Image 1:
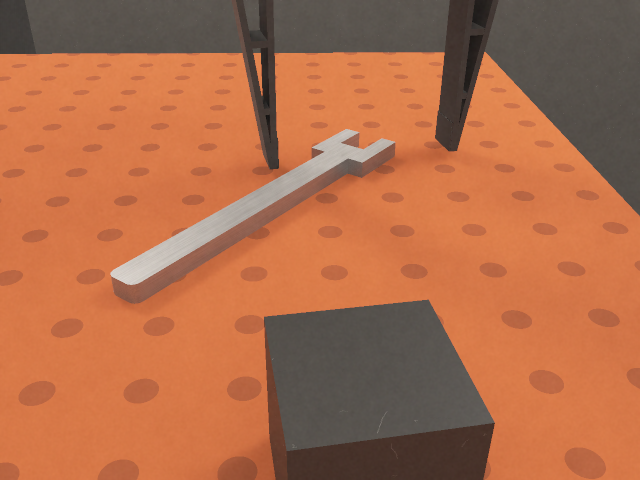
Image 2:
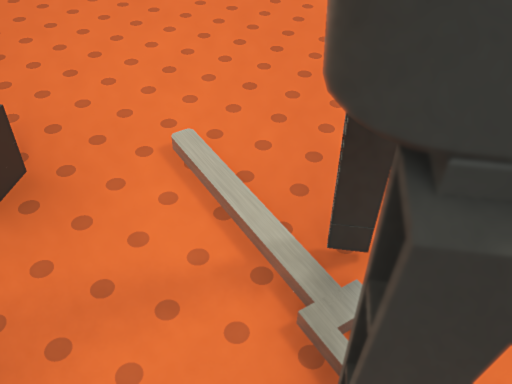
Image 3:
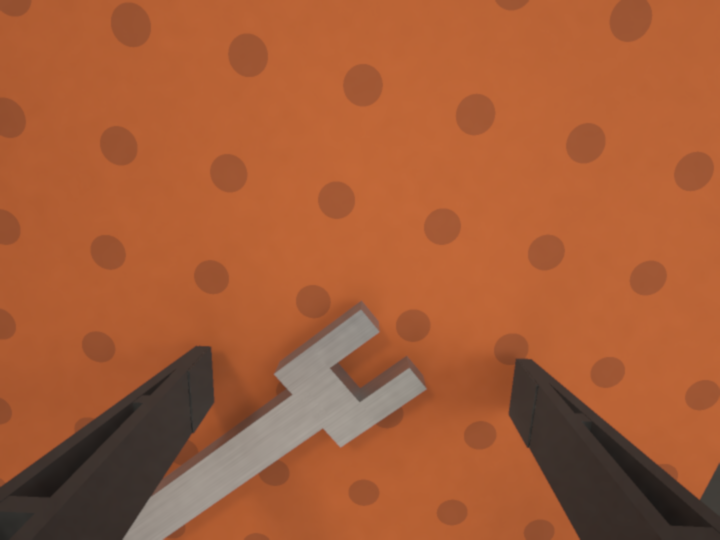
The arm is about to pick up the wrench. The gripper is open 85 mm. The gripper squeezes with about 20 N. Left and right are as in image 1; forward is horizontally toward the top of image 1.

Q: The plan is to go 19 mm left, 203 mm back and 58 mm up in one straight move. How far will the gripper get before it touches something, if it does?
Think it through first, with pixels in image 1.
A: Path of the gripper's tip: [360, 152] to [325, 312]
Height above the table: 4 mm to 62 mm
Nothing is in the way.
Answer: All the way
